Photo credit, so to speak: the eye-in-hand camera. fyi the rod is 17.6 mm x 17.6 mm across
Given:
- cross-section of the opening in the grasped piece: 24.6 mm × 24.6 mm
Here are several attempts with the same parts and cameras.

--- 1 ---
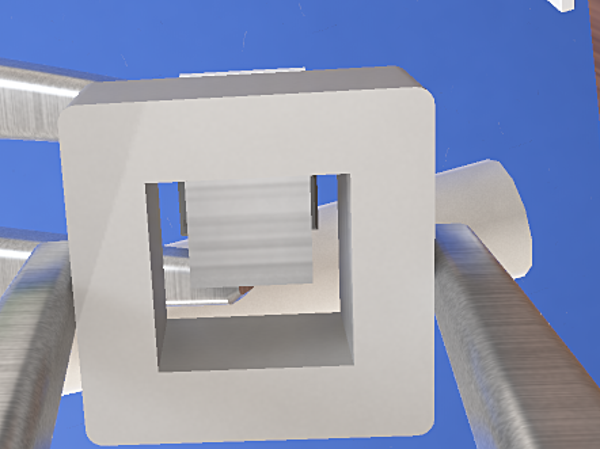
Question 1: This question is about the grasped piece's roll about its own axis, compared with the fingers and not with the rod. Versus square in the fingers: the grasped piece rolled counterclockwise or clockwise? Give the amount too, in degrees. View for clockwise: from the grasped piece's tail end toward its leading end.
0°

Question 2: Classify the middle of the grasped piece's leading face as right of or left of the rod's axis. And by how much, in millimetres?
0.0 mm

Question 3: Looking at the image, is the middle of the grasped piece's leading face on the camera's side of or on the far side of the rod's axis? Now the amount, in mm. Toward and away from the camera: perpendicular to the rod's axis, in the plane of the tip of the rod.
0.0 mm

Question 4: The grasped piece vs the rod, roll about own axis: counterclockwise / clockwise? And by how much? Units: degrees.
0°

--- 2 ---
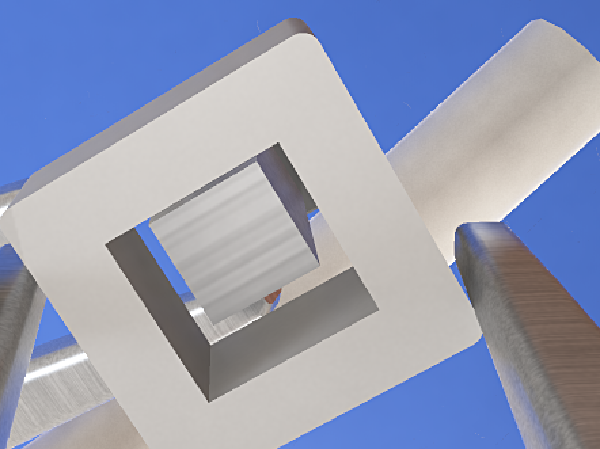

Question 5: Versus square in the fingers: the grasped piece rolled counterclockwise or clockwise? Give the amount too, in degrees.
28° counterclockwise

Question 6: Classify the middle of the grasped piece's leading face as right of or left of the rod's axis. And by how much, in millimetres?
0.9 mm right

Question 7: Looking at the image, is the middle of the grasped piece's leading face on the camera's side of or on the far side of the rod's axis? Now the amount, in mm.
2.0 mm to the camera's side

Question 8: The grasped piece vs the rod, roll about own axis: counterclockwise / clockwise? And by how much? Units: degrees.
0°

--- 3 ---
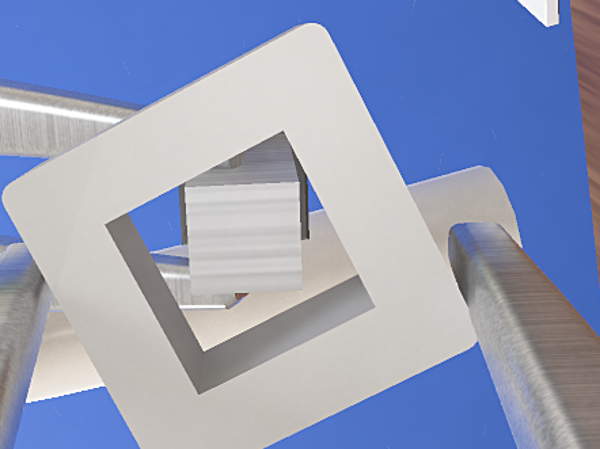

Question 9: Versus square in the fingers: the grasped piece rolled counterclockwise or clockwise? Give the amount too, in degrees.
25° counterclockwise

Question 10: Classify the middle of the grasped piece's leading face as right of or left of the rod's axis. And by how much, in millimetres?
0.6 mm left

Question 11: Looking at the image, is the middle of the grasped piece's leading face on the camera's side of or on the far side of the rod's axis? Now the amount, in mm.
5.3 mm to the camera's side

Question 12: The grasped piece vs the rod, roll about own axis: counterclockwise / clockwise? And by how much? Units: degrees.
25° counterclockwise

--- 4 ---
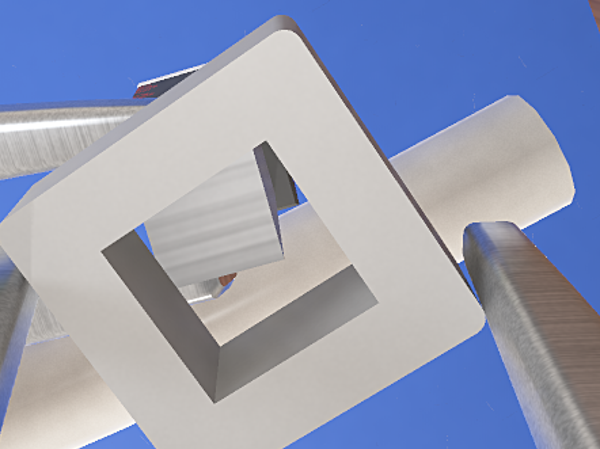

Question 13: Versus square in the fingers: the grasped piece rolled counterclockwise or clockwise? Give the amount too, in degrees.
32° counterclockwise

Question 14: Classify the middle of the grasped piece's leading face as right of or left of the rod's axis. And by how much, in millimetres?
5.0 mm right

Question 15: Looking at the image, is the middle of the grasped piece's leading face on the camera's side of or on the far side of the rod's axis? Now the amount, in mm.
1.6 mm to the far side

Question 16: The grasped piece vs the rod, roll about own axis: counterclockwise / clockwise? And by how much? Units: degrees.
19° counterclockwise

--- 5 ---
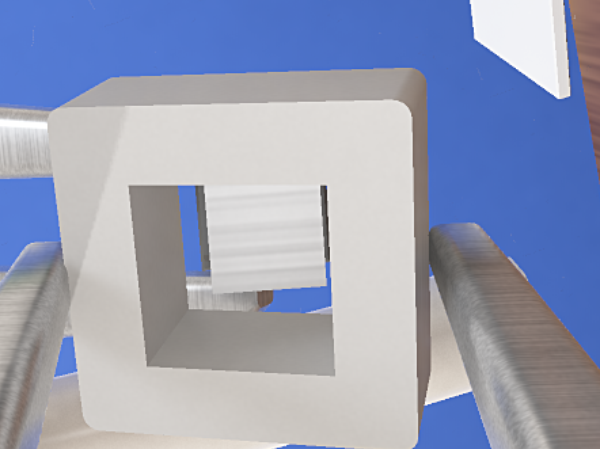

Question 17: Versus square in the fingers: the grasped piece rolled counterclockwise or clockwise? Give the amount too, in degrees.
1° counterclockwise

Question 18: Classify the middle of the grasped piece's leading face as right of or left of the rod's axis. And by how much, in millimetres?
0.2 mm left

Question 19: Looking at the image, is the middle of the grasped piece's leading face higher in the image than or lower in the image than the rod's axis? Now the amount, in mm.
2.9 mm higher

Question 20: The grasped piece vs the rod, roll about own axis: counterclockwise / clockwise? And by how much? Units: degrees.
2° clockwise

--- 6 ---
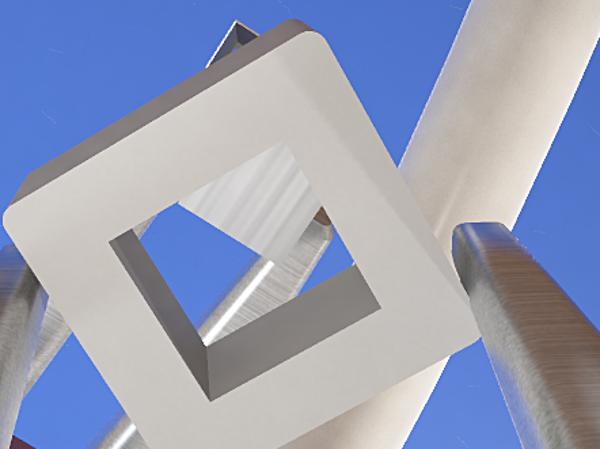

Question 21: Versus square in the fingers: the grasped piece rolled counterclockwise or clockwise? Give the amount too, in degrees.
27° counterclockwise

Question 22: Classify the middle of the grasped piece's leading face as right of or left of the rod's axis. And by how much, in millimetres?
3.4 mm left

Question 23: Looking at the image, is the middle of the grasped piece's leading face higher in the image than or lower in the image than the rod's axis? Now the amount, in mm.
5.4 mm lower

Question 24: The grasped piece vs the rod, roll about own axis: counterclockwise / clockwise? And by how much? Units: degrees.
27° clockwise

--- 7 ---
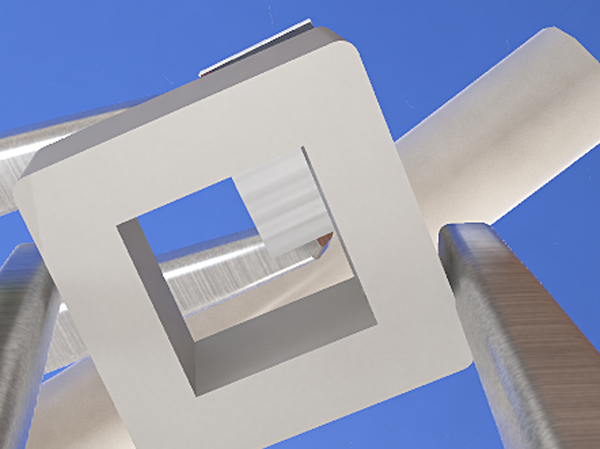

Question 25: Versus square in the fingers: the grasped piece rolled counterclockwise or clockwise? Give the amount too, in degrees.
20° counterclockwise

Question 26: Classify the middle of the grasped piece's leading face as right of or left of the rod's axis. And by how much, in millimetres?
8.9 mm left

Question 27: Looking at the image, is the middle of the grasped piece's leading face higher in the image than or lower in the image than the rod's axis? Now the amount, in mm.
4.7 mm lower

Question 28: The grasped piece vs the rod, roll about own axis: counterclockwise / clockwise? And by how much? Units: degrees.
3° clockwise

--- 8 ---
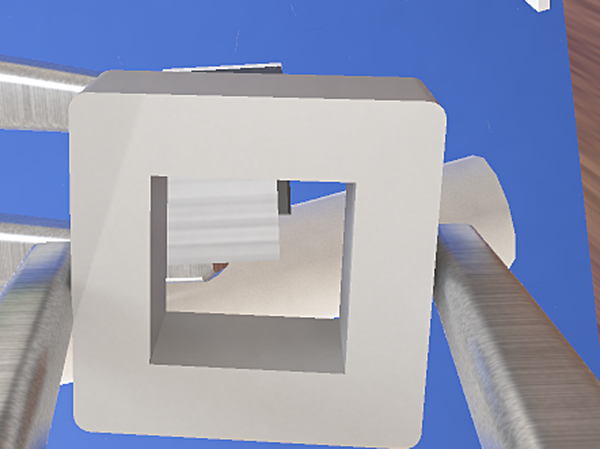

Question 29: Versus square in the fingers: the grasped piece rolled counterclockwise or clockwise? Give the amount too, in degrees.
4° clockwise

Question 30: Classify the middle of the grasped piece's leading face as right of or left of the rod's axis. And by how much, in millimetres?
5.0 mm right

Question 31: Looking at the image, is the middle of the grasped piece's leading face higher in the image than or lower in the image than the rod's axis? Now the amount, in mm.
0.8 mm higher

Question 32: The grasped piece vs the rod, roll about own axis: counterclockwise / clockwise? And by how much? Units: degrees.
4° clockwise
